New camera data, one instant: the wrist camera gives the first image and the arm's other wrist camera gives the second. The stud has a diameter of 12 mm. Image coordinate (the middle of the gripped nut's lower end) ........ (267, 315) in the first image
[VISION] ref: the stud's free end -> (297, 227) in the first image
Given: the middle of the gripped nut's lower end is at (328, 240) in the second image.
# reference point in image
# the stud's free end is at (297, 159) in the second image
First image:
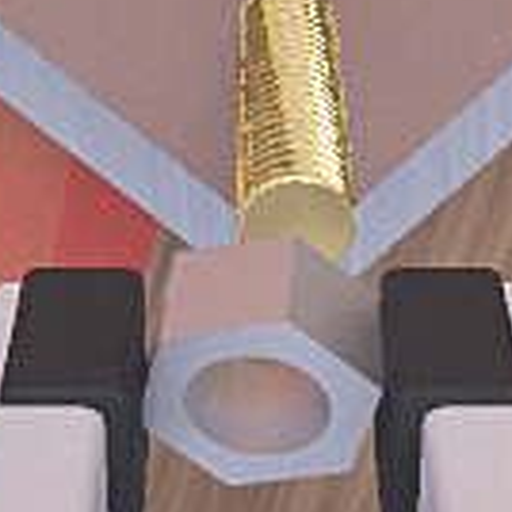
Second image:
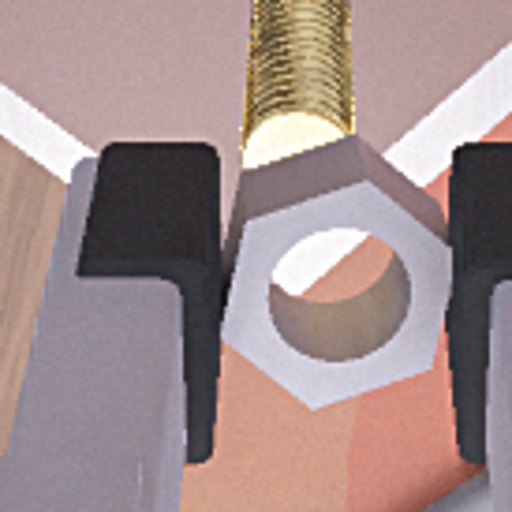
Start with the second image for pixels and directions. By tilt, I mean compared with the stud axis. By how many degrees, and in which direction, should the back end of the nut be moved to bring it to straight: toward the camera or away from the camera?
11°, away from the camera
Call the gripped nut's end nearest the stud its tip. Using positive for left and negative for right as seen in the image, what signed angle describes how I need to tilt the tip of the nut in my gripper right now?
-5°
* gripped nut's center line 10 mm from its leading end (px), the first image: (257, 405)
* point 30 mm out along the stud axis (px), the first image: (307, 440)
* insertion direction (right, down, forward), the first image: [0.00, -0.37, 0.93]
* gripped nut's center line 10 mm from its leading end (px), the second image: (339, 295)
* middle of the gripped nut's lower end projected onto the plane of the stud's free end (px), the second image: (327, 155)
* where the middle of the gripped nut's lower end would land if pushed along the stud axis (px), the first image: (266, 231)
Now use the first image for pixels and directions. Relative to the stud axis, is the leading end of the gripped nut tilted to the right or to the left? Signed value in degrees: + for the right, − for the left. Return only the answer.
6
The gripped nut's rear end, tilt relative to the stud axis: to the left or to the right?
left
